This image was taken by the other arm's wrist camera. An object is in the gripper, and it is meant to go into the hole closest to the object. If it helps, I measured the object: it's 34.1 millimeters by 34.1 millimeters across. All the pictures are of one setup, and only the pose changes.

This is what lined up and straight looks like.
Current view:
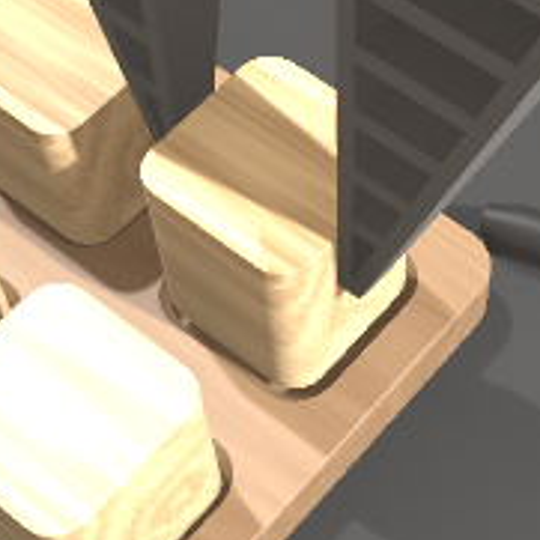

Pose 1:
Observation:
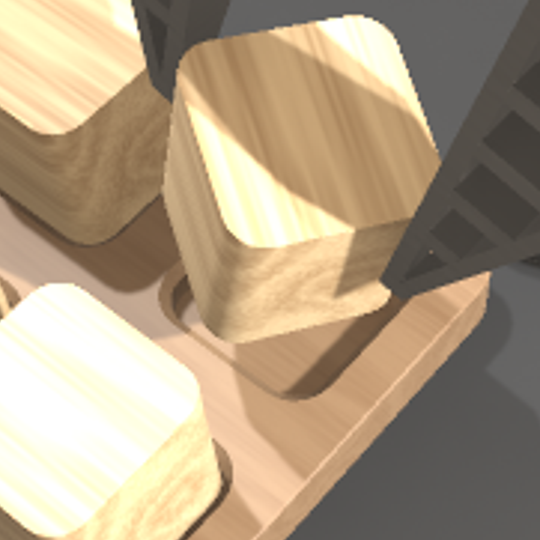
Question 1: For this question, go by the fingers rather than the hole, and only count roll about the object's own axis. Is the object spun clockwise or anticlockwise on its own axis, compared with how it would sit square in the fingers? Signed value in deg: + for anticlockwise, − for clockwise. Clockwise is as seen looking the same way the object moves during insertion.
-32
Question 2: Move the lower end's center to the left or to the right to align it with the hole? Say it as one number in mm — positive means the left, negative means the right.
-0.9
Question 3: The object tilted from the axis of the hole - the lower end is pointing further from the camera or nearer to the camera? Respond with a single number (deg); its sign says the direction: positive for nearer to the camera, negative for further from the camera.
-10
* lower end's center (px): [278, 237]
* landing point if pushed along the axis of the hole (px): [284, 295]
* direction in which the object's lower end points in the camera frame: [-0.20, 0.32, 0.93]

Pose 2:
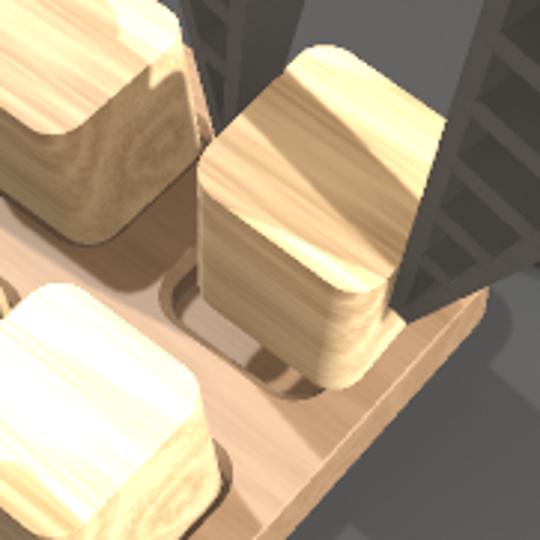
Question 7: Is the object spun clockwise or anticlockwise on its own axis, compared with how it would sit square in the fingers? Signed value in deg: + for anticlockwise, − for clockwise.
9
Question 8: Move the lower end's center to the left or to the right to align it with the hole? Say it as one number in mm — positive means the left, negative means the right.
6.1
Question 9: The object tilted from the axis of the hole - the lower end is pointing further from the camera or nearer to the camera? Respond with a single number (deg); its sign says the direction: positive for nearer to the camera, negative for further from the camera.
-6
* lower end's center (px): [321, 276]
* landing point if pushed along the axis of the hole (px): [323, 306]
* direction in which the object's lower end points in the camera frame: [-0.11, 0.38, 0.92]
